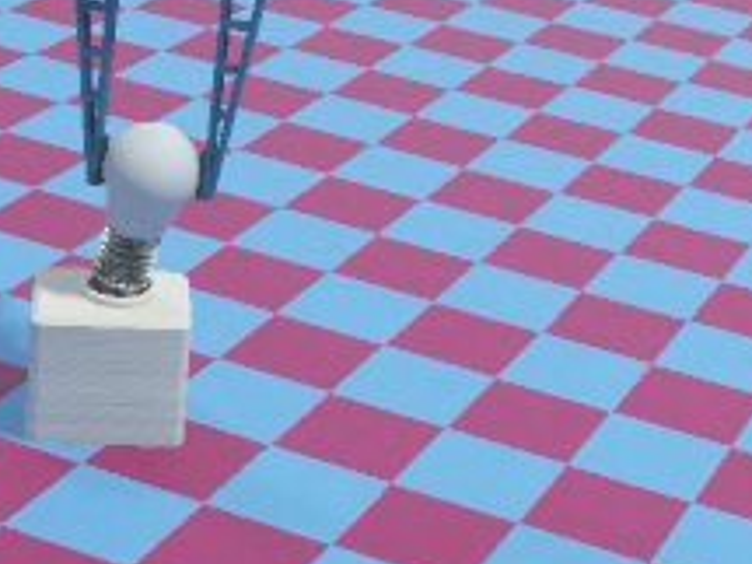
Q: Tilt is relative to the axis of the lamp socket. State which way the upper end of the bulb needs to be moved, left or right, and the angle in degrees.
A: Left, 12 degrees
